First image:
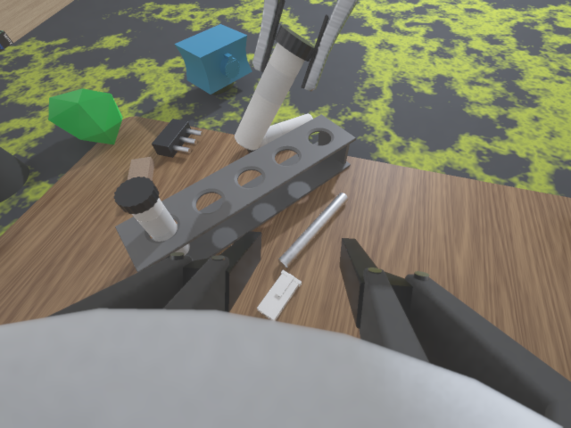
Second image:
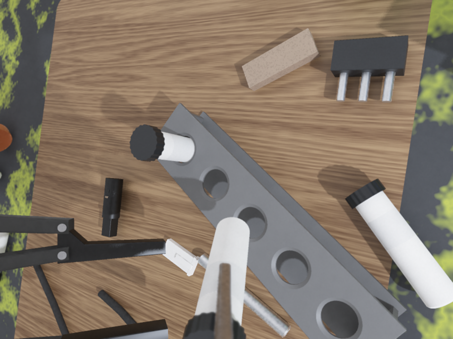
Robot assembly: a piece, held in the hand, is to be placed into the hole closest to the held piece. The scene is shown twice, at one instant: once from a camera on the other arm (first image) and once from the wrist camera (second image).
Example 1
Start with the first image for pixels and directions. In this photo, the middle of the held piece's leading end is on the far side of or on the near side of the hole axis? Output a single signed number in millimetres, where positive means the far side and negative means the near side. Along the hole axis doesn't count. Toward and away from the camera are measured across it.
3.5
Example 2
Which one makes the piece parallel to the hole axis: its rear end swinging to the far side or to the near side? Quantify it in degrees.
Near side, 8.5°
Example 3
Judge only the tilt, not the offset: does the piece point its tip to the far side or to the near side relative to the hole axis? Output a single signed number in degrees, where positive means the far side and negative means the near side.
-8.5
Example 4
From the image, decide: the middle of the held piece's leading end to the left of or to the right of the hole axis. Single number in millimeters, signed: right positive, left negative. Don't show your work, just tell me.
2.1
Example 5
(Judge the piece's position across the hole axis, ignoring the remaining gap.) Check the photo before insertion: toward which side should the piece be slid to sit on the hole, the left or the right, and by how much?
The left, 2.1 mm
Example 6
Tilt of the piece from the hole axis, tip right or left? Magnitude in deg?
Left, 34.1°
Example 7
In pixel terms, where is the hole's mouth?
[249, 177]
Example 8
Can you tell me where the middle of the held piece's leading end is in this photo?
[246, 142]
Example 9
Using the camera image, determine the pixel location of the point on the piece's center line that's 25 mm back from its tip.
[263, 107]
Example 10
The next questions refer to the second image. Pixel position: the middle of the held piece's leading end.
[233, 230]
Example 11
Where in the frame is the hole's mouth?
[249, 222]
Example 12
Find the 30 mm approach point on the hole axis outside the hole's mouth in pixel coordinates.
[223, 228]
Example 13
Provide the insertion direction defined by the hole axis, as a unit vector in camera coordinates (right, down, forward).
[0.49, 0.05, 0.87]
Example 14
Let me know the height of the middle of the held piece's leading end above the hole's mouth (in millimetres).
27.5 mm
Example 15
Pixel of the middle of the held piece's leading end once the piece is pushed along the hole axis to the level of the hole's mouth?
[256, 224]
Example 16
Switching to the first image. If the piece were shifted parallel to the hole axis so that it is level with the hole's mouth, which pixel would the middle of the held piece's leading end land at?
[252, 173]
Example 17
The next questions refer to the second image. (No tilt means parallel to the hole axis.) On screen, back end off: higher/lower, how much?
Lower, 32.9°
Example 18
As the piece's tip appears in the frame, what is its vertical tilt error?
Tip tilted up
